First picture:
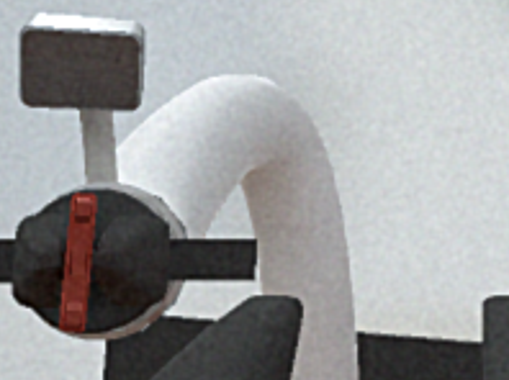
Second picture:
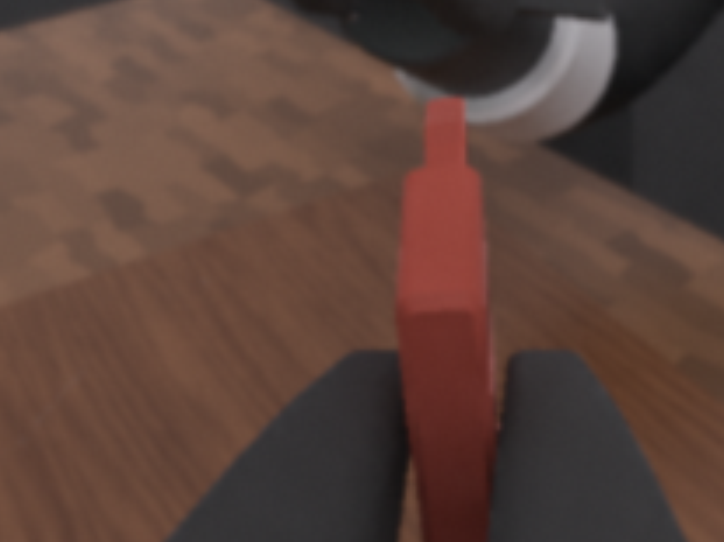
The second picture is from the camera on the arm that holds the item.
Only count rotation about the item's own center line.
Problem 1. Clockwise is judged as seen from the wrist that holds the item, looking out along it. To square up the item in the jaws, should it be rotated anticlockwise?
No
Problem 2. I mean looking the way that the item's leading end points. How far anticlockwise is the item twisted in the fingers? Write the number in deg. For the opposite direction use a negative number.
1.8
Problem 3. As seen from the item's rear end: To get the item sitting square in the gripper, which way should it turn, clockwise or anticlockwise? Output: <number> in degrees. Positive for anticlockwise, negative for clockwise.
-1.8
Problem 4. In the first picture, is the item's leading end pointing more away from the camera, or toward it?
Toward
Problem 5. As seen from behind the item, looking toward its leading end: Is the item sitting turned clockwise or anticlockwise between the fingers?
Anticlockwise
